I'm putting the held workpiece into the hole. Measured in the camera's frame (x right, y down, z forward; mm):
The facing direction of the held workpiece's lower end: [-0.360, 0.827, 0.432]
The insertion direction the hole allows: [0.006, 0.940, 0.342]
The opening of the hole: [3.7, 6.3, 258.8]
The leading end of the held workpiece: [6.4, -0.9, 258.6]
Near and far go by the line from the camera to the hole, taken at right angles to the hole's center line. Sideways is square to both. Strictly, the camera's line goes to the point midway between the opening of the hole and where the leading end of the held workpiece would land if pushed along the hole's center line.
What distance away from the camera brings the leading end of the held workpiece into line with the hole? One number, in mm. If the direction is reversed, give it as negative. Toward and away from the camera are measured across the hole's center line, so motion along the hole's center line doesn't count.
-2.3

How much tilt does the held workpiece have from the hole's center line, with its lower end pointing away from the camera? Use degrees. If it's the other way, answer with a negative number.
7.2

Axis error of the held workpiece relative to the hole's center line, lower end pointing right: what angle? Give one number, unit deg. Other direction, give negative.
-21.6

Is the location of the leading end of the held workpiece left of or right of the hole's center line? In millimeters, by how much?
right, 2.7 mm
